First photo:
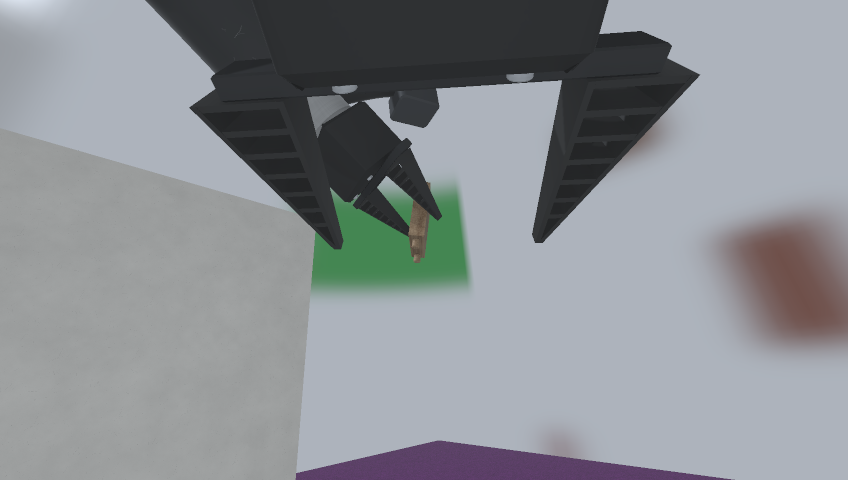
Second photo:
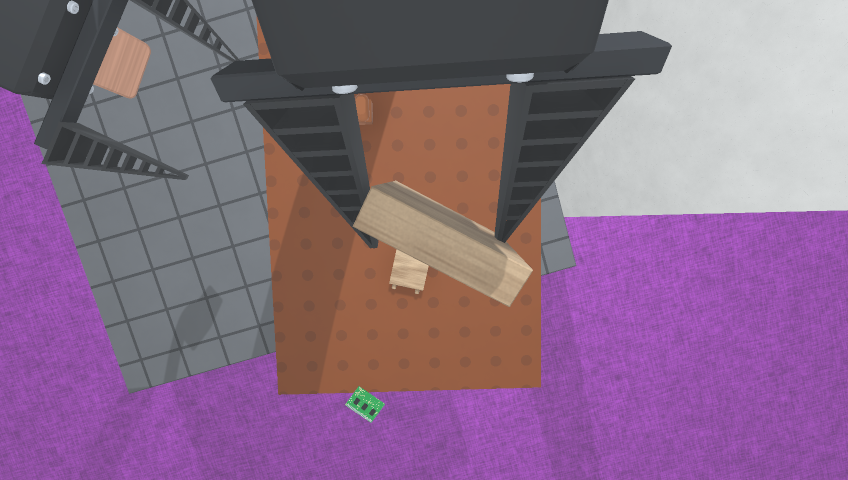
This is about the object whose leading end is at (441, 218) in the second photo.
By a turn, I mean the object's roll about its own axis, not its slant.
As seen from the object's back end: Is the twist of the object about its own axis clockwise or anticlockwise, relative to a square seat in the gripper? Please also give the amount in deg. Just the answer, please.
30° clockwise
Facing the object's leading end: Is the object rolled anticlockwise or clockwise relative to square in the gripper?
anticlockwise
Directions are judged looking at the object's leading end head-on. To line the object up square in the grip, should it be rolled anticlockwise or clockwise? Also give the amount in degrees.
30° clockwise
